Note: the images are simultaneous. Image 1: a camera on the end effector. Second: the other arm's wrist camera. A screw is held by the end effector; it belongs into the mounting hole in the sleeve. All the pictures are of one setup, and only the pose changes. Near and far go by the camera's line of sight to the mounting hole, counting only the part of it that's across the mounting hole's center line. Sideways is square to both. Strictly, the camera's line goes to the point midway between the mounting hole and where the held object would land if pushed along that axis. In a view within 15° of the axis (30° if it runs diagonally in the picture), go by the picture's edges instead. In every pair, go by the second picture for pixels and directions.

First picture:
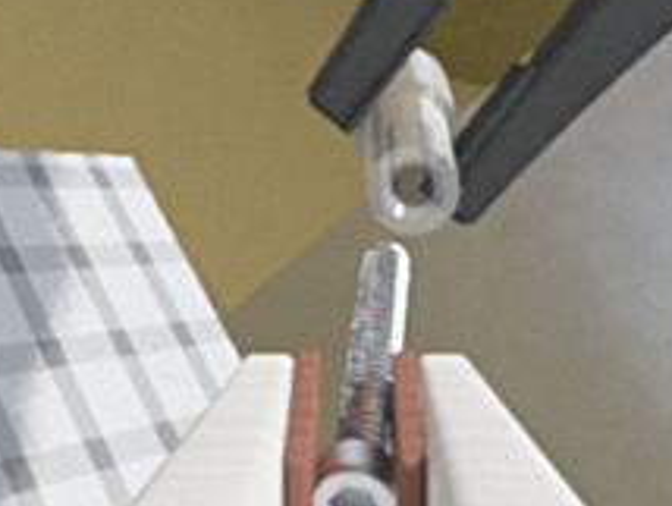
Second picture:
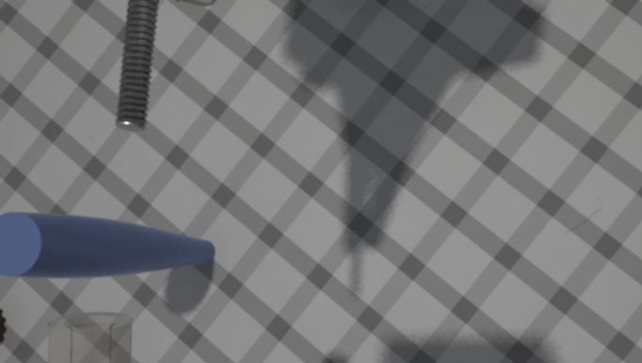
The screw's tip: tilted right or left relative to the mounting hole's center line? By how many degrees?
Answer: Left, 4.1°
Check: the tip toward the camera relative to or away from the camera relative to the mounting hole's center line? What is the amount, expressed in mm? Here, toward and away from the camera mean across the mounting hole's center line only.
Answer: Toward, 2.9 mm
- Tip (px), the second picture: [130, 128]

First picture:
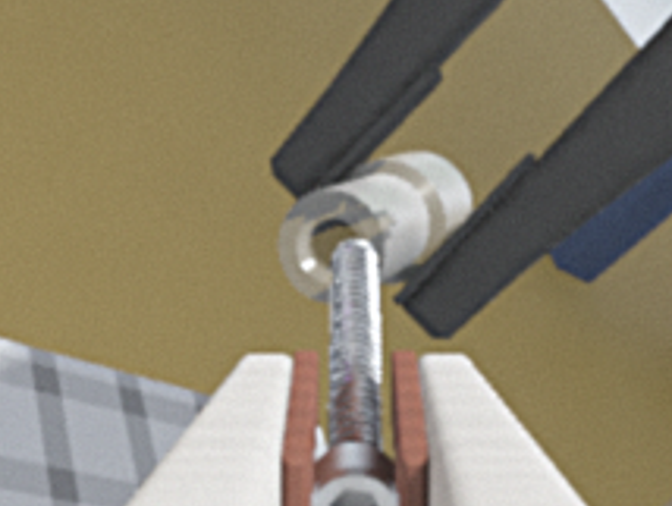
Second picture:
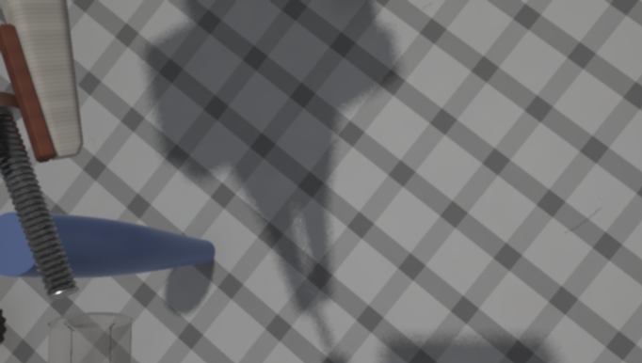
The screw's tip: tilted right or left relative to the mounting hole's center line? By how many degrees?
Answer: Right, 18.4°
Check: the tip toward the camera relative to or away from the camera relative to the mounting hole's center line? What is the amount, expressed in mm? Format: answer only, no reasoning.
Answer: Toward, 0.3 mm
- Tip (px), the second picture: [64, 295]

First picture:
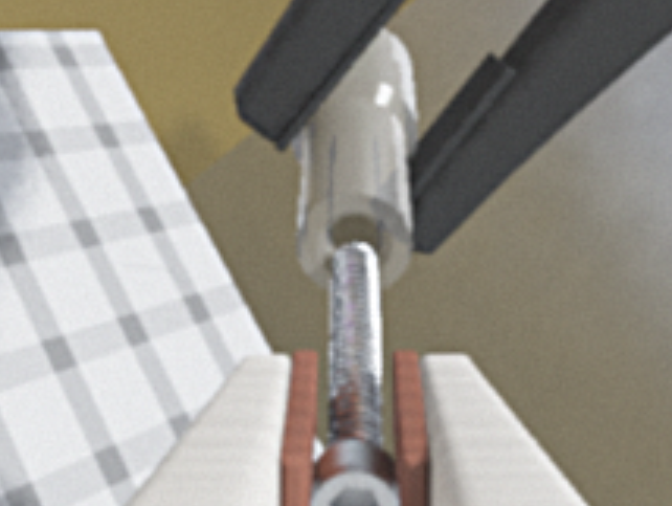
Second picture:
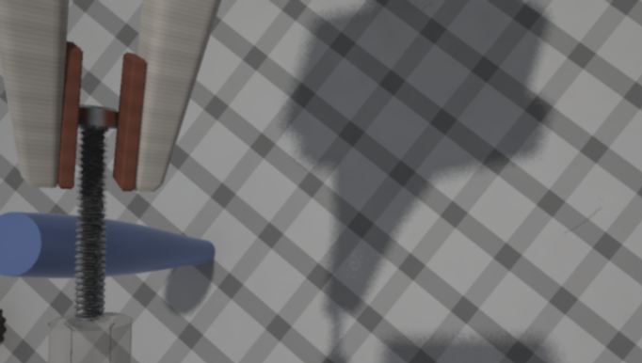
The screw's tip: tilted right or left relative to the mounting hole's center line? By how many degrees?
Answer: 0.0°
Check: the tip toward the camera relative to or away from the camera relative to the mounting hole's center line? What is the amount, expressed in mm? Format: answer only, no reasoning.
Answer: Away, 1.5 mm
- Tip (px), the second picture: [89, 317]

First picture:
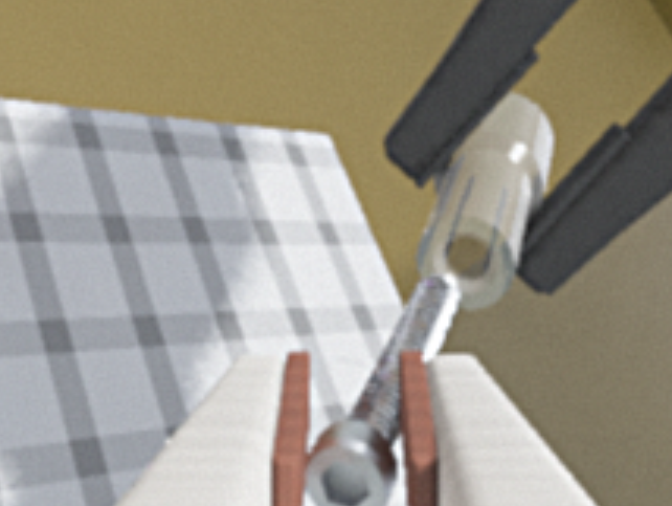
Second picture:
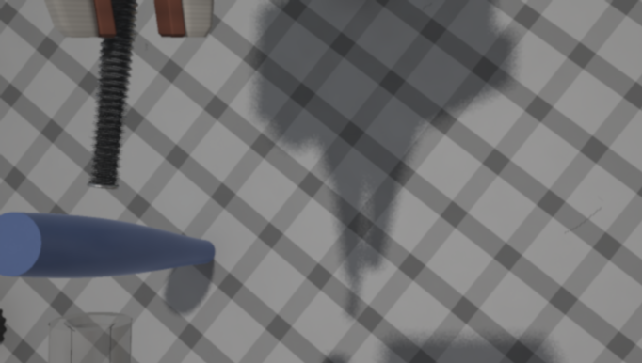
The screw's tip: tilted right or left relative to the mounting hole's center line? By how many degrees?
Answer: Left, 3.8°
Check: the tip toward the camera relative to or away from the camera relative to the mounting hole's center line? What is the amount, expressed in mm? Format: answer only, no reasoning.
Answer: Toward, 5.8 mm
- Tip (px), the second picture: [103, 187]

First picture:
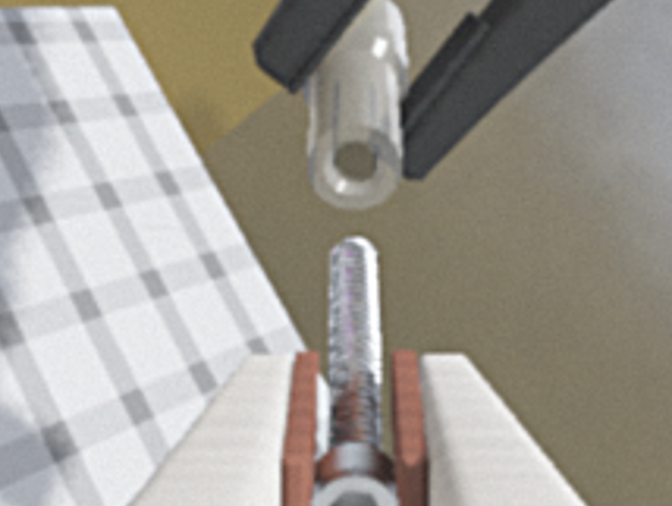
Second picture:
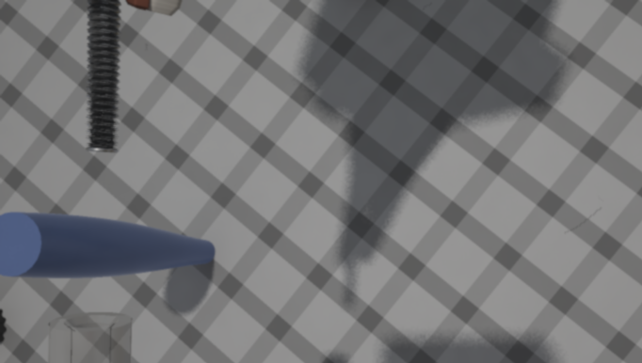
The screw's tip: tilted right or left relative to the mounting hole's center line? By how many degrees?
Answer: Right, 0.3°
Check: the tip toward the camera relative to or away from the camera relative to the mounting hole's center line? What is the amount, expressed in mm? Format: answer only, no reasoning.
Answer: Toward, 4.0 mm
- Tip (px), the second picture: [102, 151]

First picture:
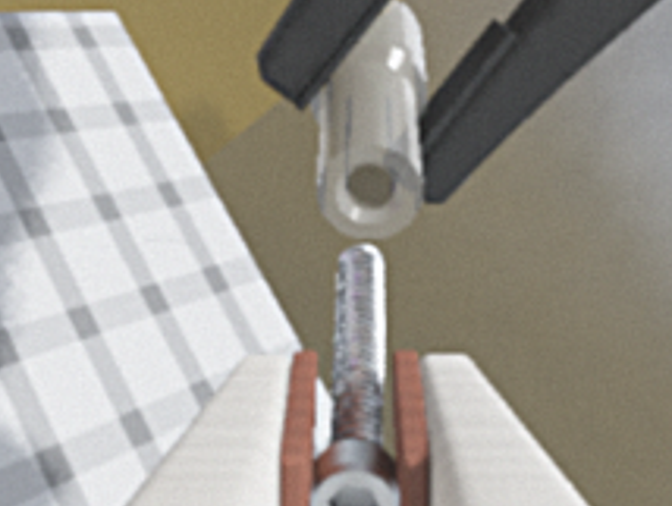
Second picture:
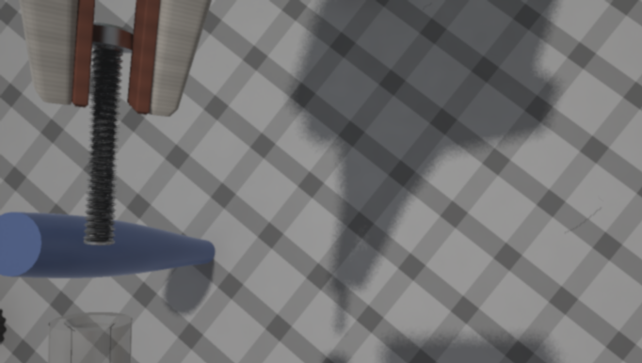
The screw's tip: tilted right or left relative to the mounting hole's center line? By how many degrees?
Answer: Left, 1.1°
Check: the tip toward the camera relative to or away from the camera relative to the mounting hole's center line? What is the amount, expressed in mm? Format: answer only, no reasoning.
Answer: Away, 1.0 mm
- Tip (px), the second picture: [99, 243]
